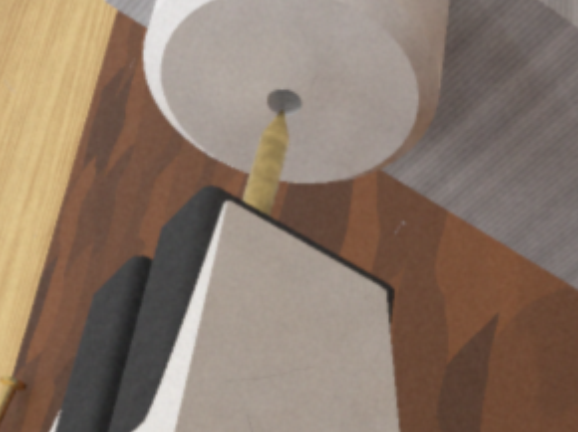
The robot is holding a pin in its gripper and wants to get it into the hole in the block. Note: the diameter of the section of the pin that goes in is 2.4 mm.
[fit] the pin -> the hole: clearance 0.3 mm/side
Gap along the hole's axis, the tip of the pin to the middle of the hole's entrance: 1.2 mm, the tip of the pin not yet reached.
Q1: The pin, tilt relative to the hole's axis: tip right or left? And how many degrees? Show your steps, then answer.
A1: Tip at (282, 111)
10 mm back along its center line: (260, 192)
If it were straight, that would be at (265, 195)
The difference has a component of 5.1 px left
At about 13.01 px/mm, that's 5.1 / 13.01 = 0.4 mm
Its back end leans asin(0.4 / 10) = 2° that way, so its tip points right
=> right, 2°
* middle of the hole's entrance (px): (284, 102)
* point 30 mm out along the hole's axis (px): (228, 379)
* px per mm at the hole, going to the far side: 9.0
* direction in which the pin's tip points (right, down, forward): [0.03, -0.69, 0.72]
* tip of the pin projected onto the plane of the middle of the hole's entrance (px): (284, 102)
